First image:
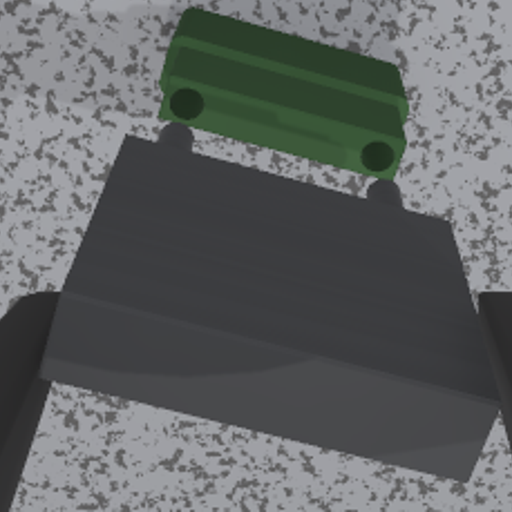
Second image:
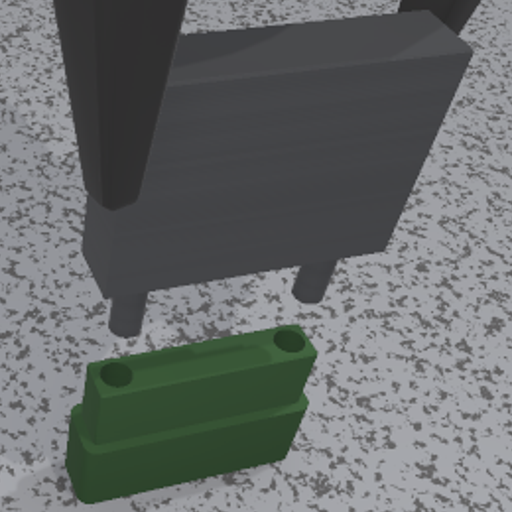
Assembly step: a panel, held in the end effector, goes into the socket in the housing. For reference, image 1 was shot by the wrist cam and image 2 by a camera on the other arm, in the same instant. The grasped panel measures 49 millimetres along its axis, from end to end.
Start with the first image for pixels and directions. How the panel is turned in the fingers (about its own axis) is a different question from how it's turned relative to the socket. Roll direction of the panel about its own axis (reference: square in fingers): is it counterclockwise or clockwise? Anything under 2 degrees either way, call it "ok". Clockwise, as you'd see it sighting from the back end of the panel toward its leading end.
clockwise
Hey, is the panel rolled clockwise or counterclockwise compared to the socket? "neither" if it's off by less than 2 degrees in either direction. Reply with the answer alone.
neither
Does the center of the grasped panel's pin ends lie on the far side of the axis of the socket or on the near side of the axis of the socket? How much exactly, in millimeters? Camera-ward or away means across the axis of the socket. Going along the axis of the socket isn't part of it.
far side, 0.1 mm
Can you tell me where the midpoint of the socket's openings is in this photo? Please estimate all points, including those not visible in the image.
(282, 130)
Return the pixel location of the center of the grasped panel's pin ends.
(281, 164)
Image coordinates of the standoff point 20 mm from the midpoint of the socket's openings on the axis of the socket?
(280, 189)
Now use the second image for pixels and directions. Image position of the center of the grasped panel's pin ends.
(217, 311)
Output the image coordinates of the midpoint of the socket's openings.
(204, 357)
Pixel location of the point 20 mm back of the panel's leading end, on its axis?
(243, 221)
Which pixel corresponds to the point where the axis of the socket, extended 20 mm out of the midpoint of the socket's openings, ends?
(226, 276)
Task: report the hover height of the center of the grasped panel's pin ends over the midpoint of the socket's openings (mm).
11.9 mm
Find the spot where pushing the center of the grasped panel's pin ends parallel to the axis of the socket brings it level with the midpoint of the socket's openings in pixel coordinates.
(205, 358)
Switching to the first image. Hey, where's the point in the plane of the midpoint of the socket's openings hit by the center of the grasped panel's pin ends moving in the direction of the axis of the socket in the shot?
(282, 131)
